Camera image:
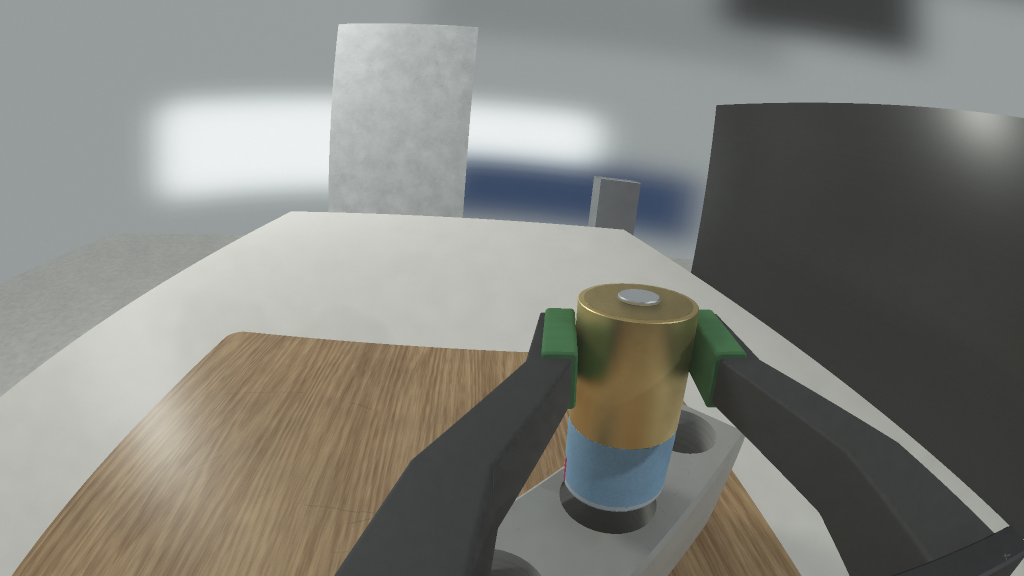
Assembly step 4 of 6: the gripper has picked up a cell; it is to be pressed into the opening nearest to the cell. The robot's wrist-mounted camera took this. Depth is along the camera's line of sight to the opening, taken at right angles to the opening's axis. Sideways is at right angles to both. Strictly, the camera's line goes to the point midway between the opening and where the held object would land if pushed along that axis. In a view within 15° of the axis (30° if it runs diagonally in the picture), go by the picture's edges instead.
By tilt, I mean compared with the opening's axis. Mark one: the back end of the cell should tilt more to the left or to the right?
right
